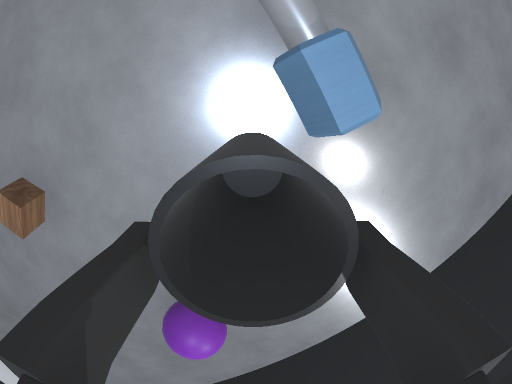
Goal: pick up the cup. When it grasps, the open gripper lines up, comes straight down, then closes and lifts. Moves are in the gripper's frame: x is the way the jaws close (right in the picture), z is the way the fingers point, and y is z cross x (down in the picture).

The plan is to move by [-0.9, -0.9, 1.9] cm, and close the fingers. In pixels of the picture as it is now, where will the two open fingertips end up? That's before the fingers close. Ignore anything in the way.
[152, 206] and [313, 206]

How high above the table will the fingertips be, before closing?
5.2 cm

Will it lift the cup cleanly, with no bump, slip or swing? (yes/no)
no

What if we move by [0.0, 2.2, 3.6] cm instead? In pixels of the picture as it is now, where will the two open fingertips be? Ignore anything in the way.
[186, 242] and [316, 241]

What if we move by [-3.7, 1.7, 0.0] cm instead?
[99, 270] and [250, 280]
